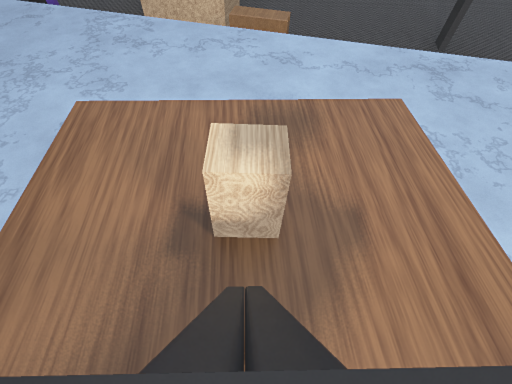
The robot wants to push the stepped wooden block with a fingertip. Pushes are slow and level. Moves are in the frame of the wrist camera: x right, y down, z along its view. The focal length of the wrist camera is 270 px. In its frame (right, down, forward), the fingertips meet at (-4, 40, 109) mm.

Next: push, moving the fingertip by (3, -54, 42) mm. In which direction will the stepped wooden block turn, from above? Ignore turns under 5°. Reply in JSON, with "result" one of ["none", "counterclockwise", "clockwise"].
{"result": "none"}

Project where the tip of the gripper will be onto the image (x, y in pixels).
(252, 166)

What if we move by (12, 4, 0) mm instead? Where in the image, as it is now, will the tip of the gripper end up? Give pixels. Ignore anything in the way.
(275, 301)

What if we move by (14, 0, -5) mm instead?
(280, 295)

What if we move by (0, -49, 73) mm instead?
(249, 177)

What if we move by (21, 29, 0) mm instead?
(297, 363)

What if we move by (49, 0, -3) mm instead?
(368, 293)

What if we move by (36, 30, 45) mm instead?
(311, 314)
